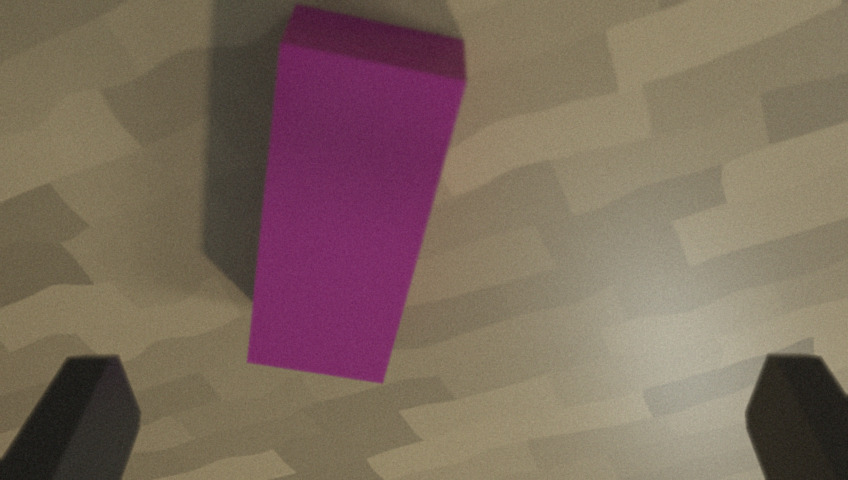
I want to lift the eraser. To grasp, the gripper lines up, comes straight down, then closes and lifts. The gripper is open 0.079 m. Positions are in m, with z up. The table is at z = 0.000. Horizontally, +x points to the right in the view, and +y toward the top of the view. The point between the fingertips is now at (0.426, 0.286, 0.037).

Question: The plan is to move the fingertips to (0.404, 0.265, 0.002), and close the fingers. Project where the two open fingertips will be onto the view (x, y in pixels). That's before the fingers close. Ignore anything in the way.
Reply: (101, 311) and (539, 310)

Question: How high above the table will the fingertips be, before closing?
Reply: 0.002 m

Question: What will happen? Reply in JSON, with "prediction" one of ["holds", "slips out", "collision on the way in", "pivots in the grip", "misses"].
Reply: {"prediction": "holds"}
